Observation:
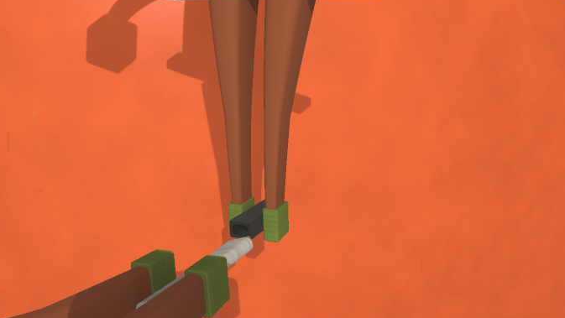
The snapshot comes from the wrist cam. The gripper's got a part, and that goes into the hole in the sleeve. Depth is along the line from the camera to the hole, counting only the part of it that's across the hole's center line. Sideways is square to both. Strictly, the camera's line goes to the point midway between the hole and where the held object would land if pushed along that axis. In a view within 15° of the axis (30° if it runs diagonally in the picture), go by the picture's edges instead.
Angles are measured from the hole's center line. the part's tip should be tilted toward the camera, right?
yes
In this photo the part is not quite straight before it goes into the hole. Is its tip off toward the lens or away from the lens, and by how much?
Away from the lens, 9°
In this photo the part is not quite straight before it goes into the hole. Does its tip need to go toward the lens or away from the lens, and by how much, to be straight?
Toward the lens, 9°
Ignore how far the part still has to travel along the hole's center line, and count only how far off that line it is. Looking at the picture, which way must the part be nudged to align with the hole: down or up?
Up
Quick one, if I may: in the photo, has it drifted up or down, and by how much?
Down, 5.2 mm
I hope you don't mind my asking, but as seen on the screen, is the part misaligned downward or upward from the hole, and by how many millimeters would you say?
Downward, 5.2 mm
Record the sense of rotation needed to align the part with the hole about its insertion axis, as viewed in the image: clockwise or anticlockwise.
clockwise
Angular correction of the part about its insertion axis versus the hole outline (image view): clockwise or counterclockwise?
clockwise
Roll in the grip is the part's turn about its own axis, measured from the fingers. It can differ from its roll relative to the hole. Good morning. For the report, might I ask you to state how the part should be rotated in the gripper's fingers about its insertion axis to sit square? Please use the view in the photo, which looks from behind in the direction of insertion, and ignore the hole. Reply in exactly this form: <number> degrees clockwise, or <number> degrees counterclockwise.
14 degrees clockwise
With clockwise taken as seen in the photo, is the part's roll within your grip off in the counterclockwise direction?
Yes
